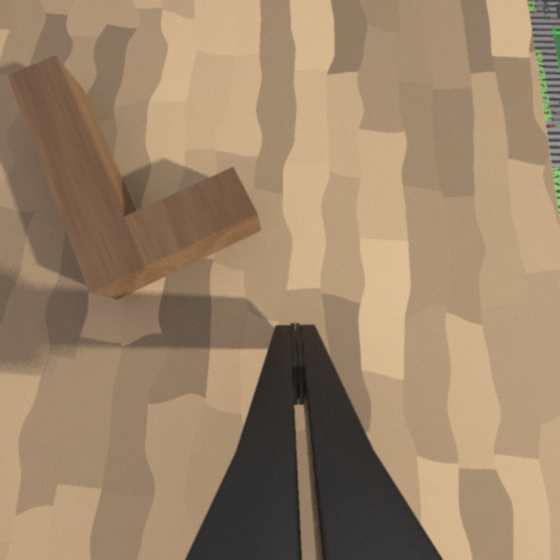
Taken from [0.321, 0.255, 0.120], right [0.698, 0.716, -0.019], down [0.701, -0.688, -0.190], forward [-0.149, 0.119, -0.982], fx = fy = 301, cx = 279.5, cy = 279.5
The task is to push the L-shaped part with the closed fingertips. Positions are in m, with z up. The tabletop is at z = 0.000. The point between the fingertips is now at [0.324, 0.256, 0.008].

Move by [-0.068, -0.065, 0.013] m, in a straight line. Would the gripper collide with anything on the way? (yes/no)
no

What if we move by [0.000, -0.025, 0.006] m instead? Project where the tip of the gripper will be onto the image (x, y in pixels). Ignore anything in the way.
[243, 393]

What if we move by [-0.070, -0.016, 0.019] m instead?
[115, 220]

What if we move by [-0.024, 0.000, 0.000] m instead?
[250, 293]

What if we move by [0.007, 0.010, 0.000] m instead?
[328, 335]

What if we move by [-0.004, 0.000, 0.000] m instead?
[286, 331]
